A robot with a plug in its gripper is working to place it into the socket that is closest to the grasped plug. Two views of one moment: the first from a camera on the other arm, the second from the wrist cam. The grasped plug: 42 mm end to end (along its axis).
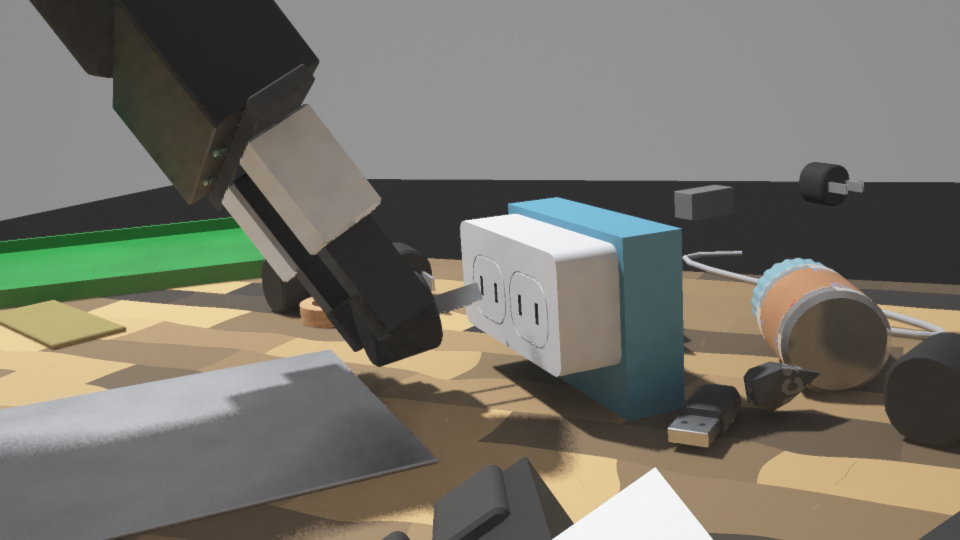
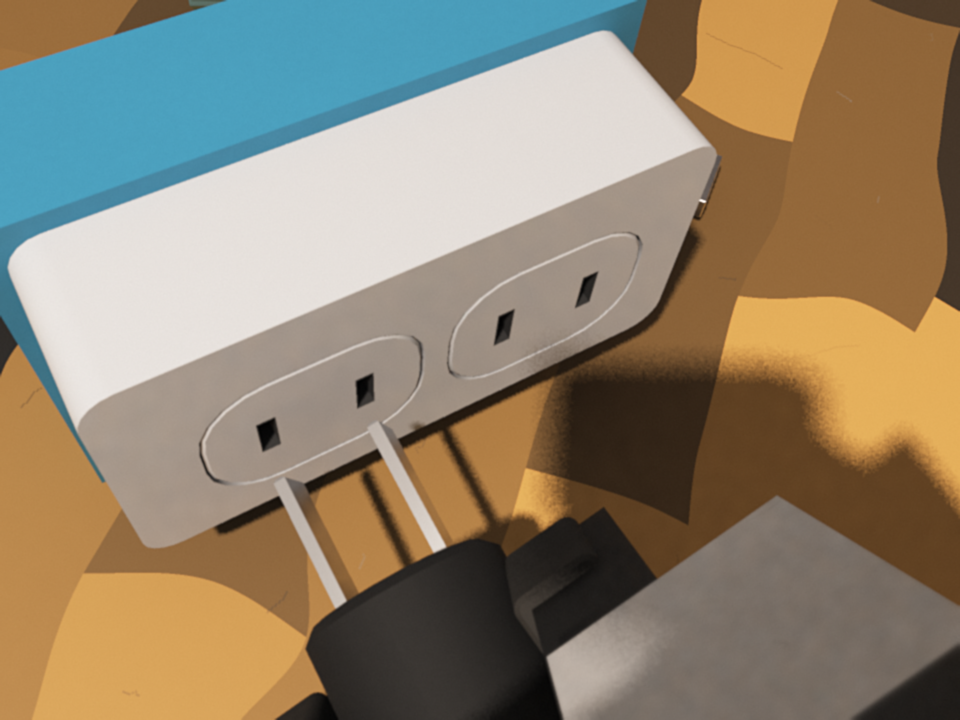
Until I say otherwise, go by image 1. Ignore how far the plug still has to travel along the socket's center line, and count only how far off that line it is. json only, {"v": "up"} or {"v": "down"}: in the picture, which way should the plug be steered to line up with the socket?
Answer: {"v": "up"}
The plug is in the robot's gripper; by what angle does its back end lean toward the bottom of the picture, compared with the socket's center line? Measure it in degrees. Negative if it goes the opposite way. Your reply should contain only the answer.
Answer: 8
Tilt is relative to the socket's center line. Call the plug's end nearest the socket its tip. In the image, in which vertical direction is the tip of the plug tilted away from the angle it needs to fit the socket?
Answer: Up
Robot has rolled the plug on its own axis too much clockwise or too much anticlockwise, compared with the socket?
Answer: anticlockwise
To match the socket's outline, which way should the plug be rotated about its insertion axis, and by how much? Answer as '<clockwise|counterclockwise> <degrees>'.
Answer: clockwise 21
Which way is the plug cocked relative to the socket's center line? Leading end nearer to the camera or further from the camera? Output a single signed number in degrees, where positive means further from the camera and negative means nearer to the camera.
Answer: -2
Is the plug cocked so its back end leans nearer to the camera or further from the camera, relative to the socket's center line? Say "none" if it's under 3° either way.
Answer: none
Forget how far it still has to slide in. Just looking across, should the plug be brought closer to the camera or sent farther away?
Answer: closer
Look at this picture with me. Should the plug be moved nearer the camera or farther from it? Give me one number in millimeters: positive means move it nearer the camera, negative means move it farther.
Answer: +0.8 mm
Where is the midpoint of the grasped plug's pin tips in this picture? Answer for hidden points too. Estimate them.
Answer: (474, 293)
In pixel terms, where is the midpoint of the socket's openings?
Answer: (488, 289)
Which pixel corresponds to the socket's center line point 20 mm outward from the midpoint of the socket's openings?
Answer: (436, 298)
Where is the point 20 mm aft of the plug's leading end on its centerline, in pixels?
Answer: (422, 310)
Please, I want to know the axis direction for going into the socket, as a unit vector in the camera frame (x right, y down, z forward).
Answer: [0.92, -0.15, 0.36]
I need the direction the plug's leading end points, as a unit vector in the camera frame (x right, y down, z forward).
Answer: [0.90, -0.29, 0.32]
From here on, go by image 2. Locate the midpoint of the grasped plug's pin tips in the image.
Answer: (332, 453)
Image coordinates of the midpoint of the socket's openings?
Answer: (317, 412)
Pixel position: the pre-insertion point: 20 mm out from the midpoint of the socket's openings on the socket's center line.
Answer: (395, 552)
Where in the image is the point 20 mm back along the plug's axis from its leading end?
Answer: (411, 604)
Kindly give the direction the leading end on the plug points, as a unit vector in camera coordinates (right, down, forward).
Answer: [-0.48, -0.83, 0.28]
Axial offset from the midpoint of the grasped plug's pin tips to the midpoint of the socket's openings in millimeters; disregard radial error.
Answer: 5.3 mm
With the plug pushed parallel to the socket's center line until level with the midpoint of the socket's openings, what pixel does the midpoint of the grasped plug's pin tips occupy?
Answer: (313, 417)
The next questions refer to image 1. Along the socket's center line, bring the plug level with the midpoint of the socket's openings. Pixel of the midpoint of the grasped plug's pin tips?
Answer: (488, 291)
